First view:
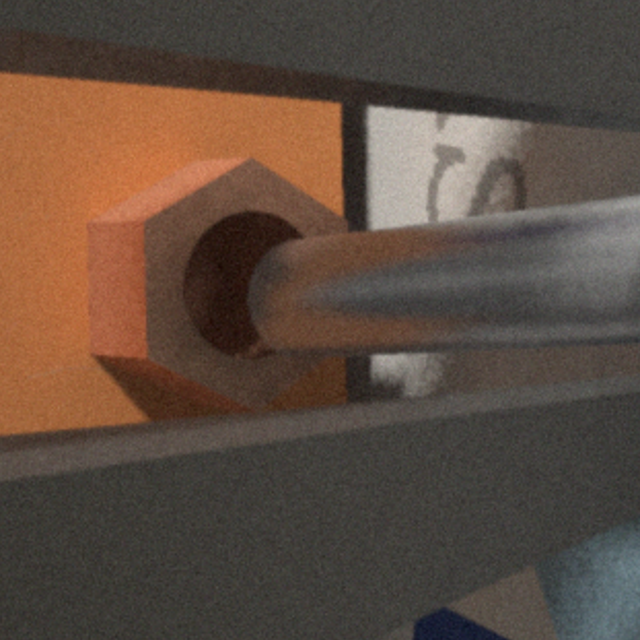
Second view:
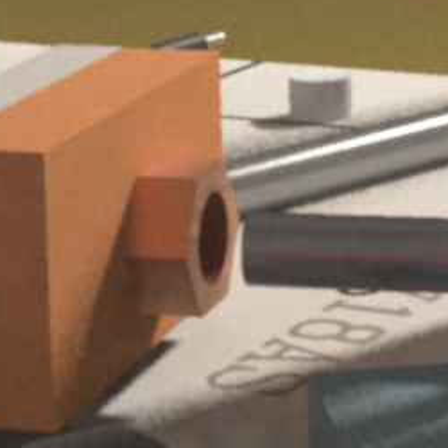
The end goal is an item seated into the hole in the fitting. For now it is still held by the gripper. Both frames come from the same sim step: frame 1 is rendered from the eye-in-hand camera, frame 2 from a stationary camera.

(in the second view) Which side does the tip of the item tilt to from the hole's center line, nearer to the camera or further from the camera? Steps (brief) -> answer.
Tip at (249,248)
30 mm back along its center line: (403,254)
If it were straight, that would be at (400,257)
The difference has a component of 2.6 px further from the camera
At about 1.29 px/mm, that's 2.6 / 1.29 = 2.0 mm
Its back end leans asin(2.0 / 30) = 4° that way, so its tip points nearer to the camera
So: Nearer

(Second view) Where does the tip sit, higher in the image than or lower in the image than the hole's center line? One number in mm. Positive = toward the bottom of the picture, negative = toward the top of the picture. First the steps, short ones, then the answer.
Tip at (249,248), hole at (213,237)
Gap along the axis ≈ 7.9 mm
Pushed straight in, it lands at (211,246)
Its miss has a component of 8.9 px toward the bottom of the picture
Scale that way ≈ 5.21 px/mm
Offset = 8.9 / 5.21 = 1.7 mm
So: +1.7

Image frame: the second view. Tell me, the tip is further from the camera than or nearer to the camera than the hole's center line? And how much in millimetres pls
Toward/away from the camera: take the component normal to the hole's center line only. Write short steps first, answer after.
The second view: tip at (249,248), hole at (213,237)
The first view: tip at (302,299), hole at (254,284)
Let g be the gap along the axis, d the offset away from the second view's camera, and s the offset downward in the second view
s ≈ 1.7 mm
In the second view it looks 7.1 mm out along the axis: 0.95 g + 0.32 d = 7.1
In the first view it looks 1.6 mm across the axis (down is positive): -0.98 d + 0.21 s = 1.6
Solving: g = 7.9 mm, d = -1.3 mm
So: 1.3 mm nearer

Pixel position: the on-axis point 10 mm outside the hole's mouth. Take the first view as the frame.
(303,285)

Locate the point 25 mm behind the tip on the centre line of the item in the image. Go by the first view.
(440,287)

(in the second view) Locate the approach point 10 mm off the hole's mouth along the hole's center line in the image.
(262,240)

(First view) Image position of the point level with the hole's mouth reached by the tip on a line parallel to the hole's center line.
(264,298)
